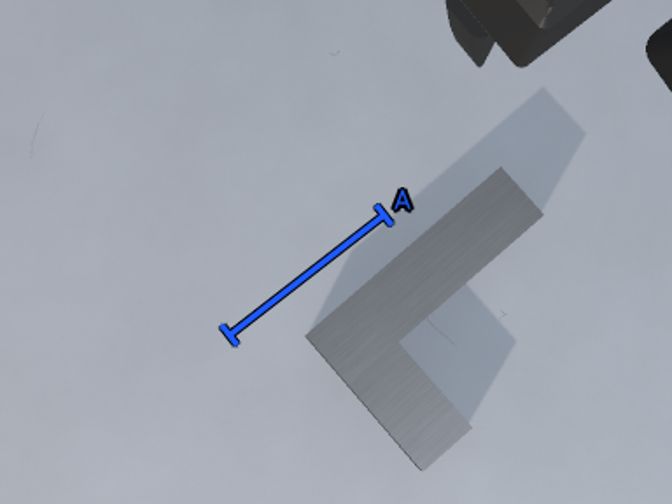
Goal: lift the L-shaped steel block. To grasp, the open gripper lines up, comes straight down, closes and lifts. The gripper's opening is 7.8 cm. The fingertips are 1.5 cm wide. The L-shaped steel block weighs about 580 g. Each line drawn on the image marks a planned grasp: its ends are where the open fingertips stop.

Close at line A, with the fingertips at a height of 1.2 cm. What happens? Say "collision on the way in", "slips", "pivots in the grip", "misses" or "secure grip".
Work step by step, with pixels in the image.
Open fingertips: [229, 335] and [384, 215]
Way in: clear.
Between the pads: nothing. They close 0.9 cm to the side of it.
Answer: misses
